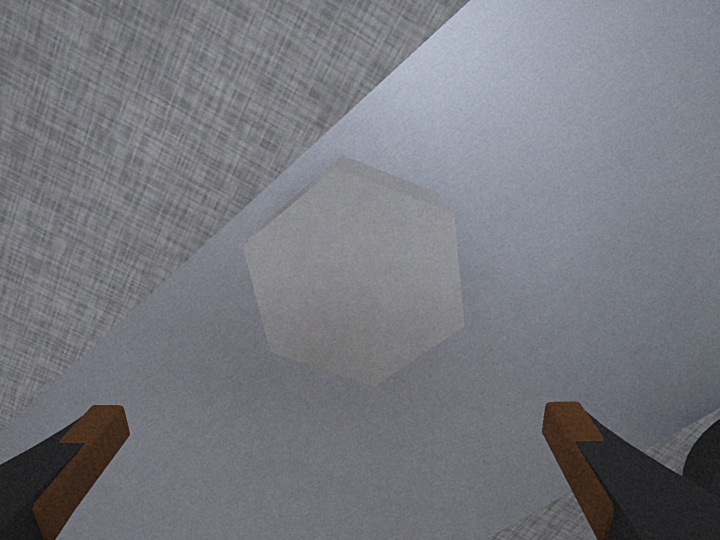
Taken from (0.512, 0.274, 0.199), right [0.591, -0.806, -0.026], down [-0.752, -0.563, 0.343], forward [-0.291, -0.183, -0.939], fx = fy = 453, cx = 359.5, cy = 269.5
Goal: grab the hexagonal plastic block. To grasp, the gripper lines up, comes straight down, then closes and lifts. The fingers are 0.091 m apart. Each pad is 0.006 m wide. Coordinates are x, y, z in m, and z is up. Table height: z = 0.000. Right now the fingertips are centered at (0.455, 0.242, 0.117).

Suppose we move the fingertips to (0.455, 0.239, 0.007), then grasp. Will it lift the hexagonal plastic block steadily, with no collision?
Yes.

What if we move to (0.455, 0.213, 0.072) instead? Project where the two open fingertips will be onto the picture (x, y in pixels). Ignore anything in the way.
(278, 373) and (558, 370)

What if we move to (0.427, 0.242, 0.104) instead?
(106, 456) and (448, 455)
